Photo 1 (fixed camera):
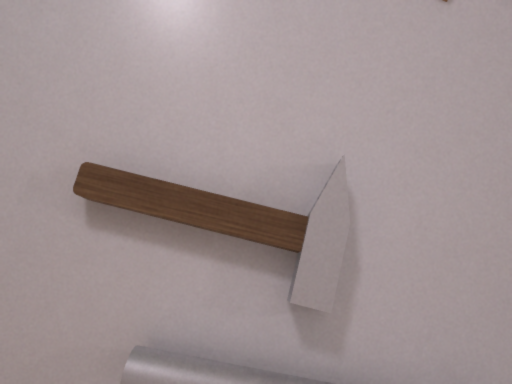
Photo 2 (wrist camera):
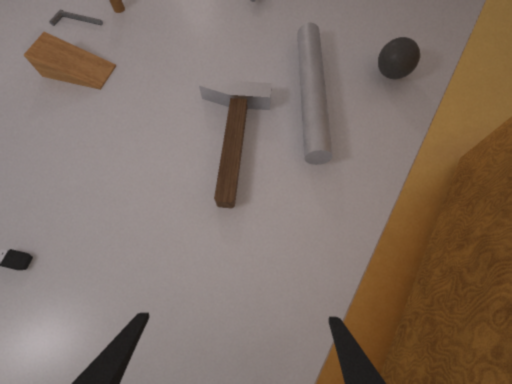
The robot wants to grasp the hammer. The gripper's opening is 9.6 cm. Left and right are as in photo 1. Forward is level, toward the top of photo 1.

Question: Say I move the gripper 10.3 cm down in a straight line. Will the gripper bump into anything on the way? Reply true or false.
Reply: false
